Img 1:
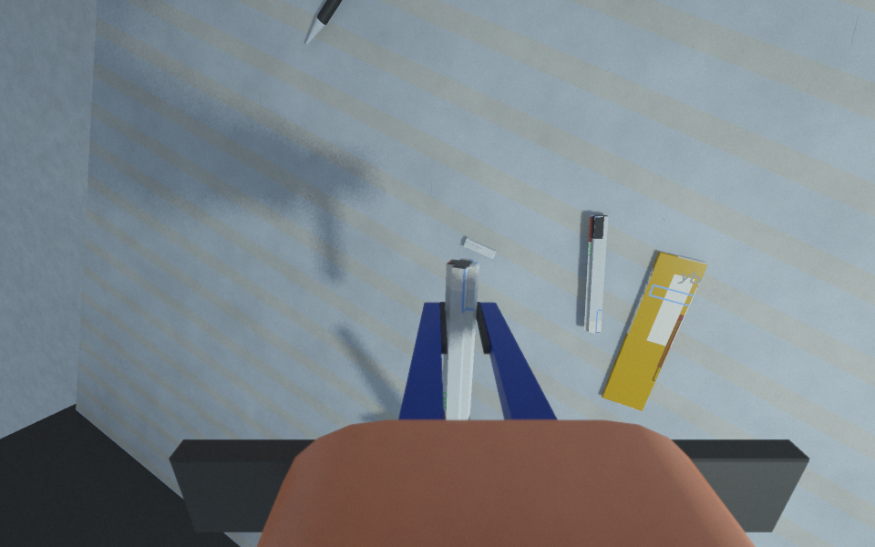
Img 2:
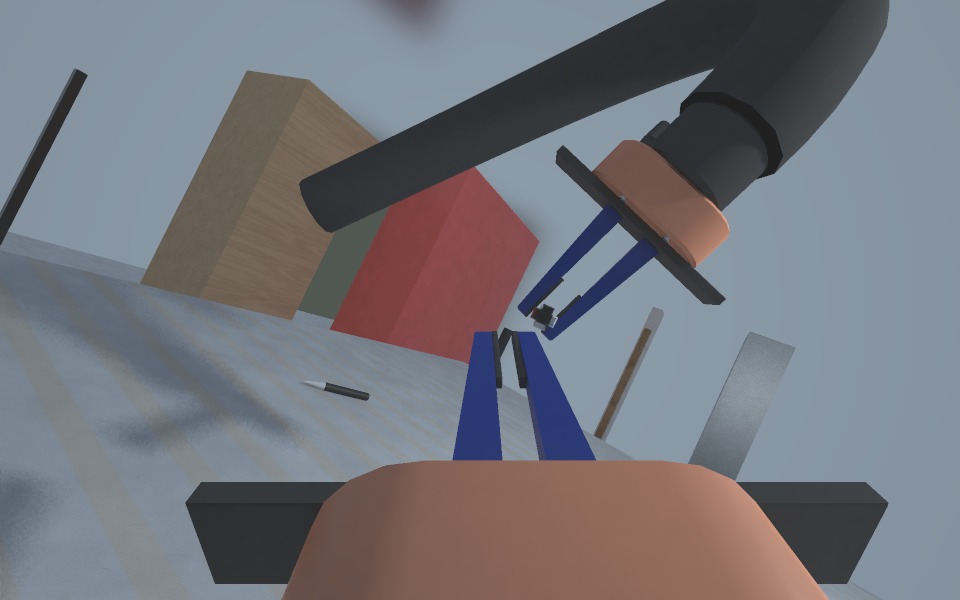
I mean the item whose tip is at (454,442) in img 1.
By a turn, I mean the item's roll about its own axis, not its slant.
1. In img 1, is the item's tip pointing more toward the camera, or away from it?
away

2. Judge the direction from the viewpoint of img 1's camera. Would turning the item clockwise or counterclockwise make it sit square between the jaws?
counterclockwise
